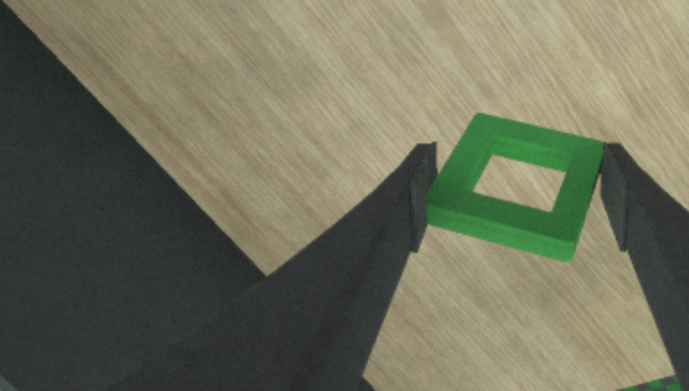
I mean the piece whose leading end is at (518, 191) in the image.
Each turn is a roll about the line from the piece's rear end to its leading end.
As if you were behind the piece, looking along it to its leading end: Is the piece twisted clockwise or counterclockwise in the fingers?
clockwise
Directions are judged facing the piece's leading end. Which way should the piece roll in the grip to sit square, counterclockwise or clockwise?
clockwise
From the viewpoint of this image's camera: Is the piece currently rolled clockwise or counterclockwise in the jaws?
clockwise
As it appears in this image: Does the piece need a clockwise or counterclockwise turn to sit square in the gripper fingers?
counterclockwise
